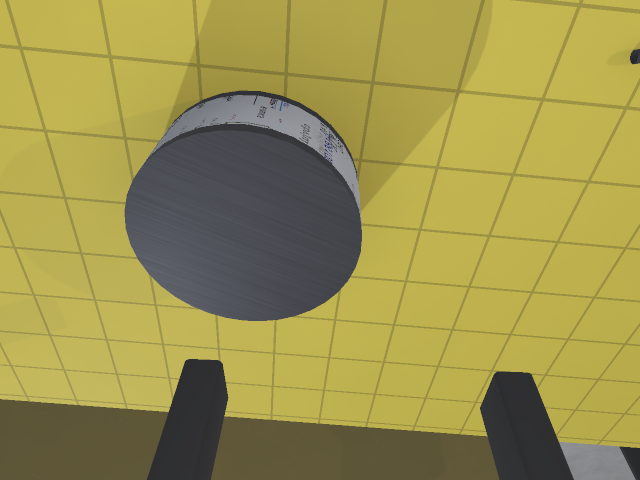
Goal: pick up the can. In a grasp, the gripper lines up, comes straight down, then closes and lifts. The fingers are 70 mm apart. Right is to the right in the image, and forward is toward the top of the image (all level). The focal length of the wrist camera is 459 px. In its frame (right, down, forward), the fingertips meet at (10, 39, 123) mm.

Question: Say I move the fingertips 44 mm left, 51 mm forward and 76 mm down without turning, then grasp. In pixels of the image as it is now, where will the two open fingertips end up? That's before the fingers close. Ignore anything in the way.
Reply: (119, 91) and (327, 98)

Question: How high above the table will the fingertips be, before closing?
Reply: 15 mm

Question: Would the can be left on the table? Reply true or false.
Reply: true

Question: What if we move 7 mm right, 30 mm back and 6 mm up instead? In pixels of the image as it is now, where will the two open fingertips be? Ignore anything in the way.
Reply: (257, 461) and (492, 471)

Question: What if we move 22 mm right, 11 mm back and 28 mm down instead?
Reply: (311, 329) and (522, 337)

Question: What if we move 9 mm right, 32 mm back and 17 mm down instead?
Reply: (272, 395) and (478, 403)

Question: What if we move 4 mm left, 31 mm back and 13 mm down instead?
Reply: (232, 403) and (443, 412)

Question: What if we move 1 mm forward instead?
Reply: (225, 378) and (486, 389)

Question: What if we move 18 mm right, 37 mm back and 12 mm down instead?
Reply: (298, 416) and (506, 424)
